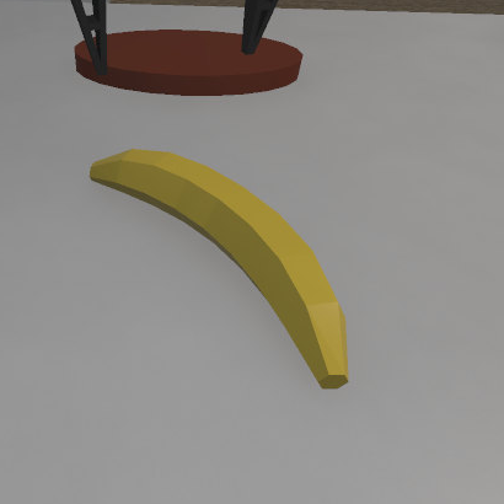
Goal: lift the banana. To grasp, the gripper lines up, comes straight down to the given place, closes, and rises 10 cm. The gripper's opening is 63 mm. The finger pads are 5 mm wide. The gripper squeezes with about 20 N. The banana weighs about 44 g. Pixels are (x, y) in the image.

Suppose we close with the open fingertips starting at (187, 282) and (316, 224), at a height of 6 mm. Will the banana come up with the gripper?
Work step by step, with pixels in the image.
Way in: clear.
The fingers overlap it by 17 mm from their tips.
Width at the pads: 25 mm
Once gripped, the pads press on it head-on.
Weight: about 44 g
Center of mass: (218, 222), 18 mm horizontally from the middle of where it's gripped
The pads can hold that.
Answer: Yes.
